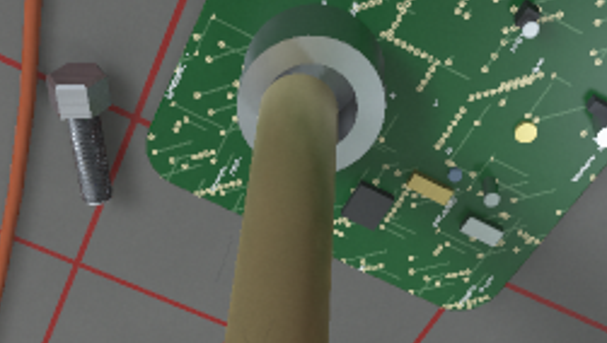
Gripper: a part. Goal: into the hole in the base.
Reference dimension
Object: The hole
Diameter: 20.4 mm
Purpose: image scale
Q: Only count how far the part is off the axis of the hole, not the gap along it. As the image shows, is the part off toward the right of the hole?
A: No

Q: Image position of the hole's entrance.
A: [310, 109]

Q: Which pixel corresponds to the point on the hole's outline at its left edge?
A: [263, 105]

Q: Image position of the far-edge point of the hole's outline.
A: [305, 151]

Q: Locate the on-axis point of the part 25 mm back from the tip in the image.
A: [292, 172]

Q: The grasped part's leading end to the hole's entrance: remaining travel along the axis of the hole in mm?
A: 2 mm

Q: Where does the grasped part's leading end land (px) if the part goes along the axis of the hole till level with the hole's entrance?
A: [299, 107]

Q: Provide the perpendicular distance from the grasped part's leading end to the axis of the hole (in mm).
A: 2 mm
